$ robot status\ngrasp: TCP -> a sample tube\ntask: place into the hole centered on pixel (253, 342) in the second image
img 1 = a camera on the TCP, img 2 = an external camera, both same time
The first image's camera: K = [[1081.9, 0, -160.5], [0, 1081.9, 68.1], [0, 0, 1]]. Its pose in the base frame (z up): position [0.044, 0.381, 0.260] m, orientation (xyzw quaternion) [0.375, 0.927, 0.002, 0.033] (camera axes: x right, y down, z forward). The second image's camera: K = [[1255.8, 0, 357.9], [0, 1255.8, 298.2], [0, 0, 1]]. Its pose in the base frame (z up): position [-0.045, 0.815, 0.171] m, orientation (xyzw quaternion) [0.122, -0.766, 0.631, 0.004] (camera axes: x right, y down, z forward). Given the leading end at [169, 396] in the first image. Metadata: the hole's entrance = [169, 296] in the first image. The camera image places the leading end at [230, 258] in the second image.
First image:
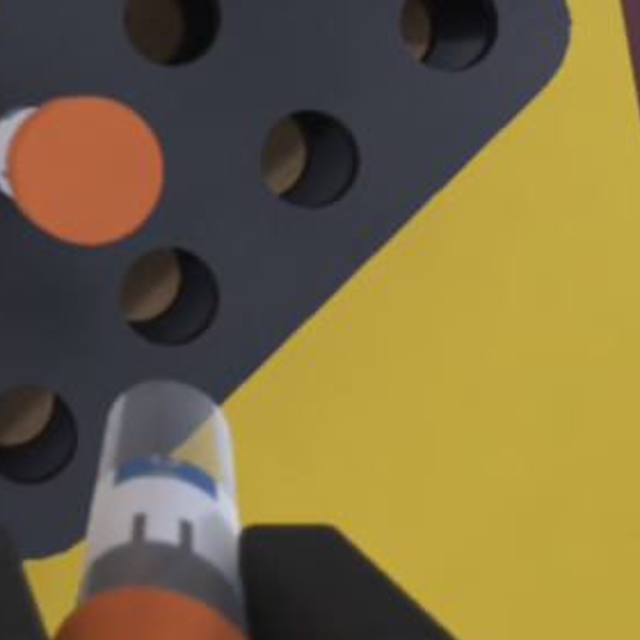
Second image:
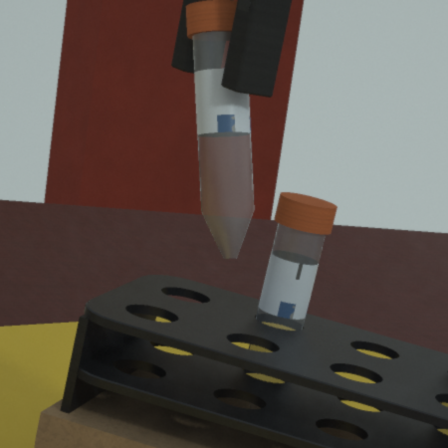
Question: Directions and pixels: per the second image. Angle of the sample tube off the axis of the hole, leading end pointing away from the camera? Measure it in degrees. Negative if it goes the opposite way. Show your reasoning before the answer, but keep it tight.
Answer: If it were straight, the sample tube would be seen about 78° from end-on
It's seen about 90° from end-on
Its rear end leans 90 - 78 = 12° away from the camera, so its leading end points towards the camera
Answer: -12

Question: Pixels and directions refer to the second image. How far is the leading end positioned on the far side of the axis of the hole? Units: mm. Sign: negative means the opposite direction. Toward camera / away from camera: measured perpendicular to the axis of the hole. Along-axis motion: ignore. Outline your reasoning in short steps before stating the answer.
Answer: The second image: leading end at [230, 258], hole at [253, 342]
The first image: leading end at [169, 396], hole at [169, 296]
Let g be the gap along the axis, d the offset away from the second image's camera, and s the offset to the right in the second image
s ≈ -12.8 mm
In the second image it looks 23.6 mm out along the axis: 0.96 g + 0.27 d = 23.6
In the first image it looks 7.0 mm out along the axis: 0.33 g - 0.94 d + 0.04 s = 7.0
Solving: g = 24.4 mm, d = 0.6 mm
Answer: 0.6

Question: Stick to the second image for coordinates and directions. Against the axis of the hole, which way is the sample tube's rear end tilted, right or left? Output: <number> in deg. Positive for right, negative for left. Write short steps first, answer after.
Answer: Leading end at [230, 258]
50 mm back along its center line: [222, 94]
If it were straight, that would be at [266, 98]
The difference has a component of 45.4 px left
At about 3.33 px/mm, that's 45.4 / 3.33 = 13.6 mm
Its rear end leans asin(13.6 / 50) = 16° that way, so its leading end points right
Answer: -16

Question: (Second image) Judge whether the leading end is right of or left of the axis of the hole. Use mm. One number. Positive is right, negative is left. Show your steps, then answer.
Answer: Leading end at [230, 258], hole at [253, 342]
Gap along the axis ≈ 24.3 mm
Pushed straight in, it lands at [213, 333]
Its miss has a component of 41.1 px left
Scale that way ≈ 3.22 px/mm
Offset = 41.1 / 3.22 = 12.8 mm
Answer: -12.8
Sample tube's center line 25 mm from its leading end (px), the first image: [166, 472]
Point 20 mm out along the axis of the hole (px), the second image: [267, 281]
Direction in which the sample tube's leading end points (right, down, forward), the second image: [0.04, 1.00, 0.04]
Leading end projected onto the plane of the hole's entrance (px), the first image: [126, 357]
